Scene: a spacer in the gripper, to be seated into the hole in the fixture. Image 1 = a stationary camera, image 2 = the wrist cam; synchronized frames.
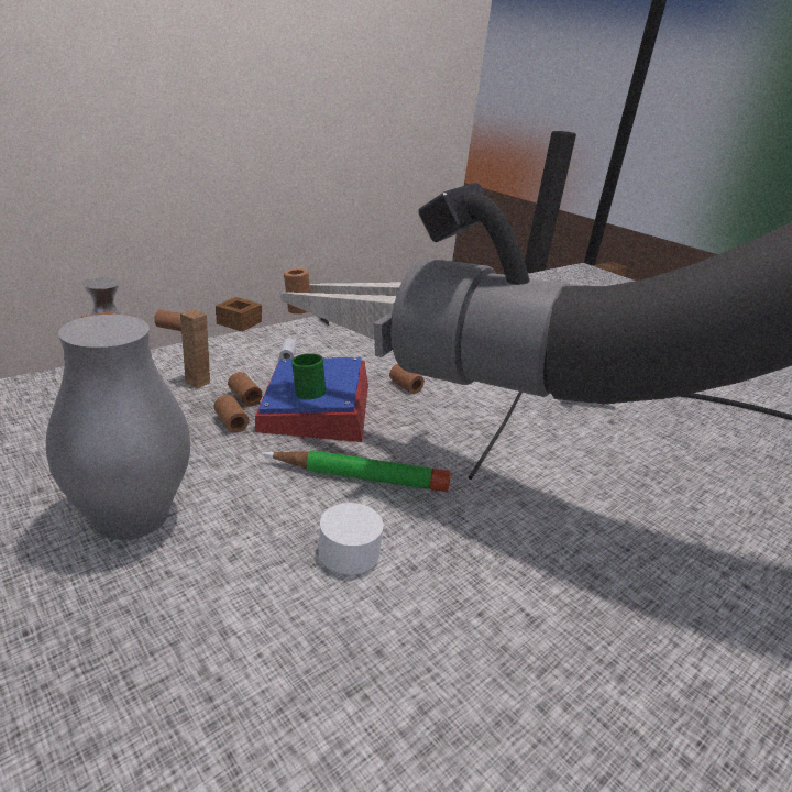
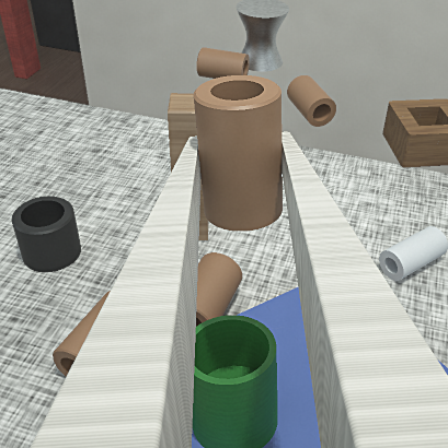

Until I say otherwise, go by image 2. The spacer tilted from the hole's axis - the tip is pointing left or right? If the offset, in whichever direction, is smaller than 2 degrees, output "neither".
neither
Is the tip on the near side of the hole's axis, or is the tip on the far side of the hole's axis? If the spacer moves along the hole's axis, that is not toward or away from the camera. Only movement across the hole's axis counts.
Far side
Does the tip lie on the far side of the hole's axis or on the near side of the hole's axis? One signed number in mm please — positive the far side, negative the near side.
+6
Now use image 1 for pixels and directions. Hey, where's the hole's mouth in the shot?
[307, 360]
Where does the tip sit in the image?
[300, 309]
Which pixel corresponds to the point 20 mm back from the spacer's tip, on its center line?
[297, 285]
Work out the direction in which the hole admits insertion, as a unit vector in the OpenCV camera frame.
[0.03, 0.87, 0.48]
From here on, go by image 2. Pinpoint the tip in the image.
[243, 208]
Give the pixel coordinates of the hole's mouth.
[229, 347]
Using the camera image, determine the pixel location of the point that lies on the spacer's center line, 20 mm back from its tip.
[239, 135]
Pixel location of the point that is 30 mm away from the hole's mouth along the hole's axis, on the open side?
[222, 260]
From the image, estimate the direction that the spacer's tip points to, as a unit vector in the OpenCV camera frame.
[0.03, 0.84, 0.54]
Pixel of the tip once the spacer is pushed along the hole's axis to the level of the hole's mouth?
[249, 329]
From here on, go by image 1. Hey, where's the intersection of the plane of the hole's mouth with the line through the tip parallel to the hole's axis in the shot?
[305, 355]
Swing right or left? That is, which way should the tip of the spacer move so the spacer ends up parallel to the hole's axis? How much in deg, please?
0 degrees
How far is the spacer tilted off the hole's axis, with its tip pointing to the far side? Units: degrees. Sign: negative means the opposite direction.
0
